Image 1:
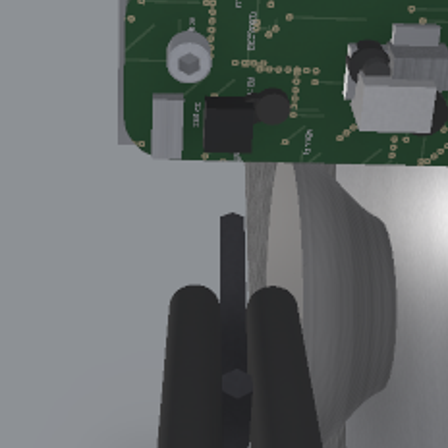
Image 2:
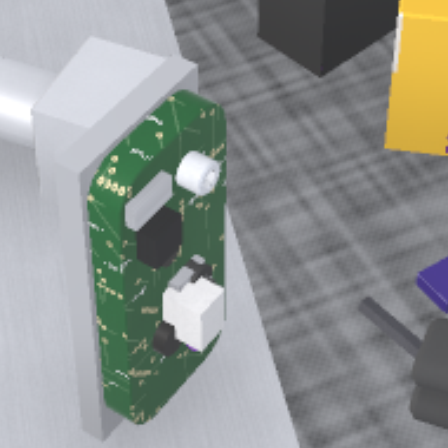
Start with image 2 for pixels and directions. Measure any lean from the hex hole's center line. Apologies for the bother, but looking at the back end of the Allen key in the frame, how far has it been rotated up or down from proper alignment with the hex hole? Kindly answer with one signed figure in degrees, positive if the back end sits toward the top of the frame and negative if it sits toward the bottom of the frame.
-11.7°

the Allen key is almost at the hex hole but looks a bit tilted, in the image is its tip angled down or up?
its tip is angled up.

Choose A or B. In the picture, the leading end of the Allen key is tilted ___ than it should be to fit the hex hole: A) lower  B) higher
B

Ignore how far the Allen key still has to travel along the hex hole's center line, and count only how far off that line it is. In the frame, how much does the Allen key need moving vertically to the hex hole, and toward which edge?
7.3 mm, toward the top edge

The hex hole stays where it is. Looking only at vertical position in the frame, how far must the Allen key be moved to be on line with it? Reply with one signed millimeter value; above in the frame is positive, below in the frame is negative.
+7.3 mm

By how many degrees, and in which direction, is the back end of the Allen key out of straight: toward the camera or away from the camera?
11.7°, toward the camera

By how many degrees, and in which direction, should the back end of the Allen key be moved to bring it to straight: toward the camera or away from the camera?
11.7°, away from the camera
